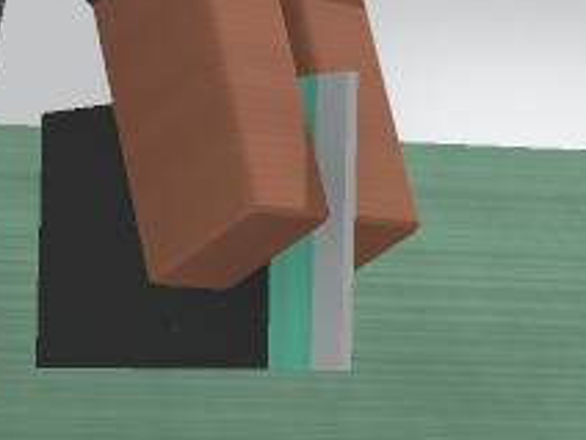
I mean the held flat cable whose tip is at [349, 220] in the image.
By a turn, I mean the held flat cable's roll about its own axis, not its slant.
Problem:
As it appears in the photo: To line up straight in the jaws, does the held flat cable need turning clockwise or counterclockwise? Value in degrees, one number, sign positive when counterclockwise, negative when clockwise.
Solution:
0.0
